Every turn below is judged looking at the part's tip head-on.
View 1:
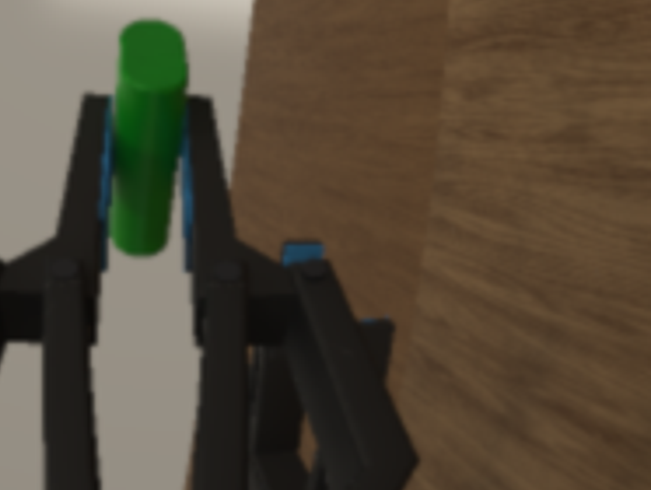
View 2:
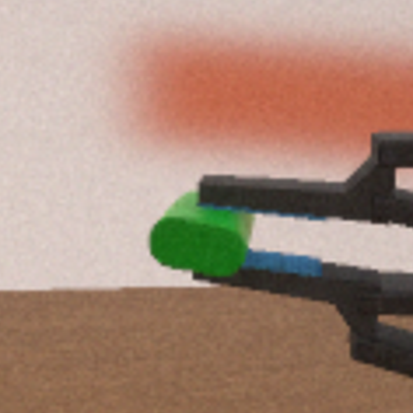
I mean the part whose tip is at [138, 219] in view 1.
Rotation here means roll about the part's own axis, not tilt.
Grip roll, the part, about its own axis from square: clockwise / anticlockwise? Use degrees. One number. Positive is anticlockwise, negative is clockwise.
-3
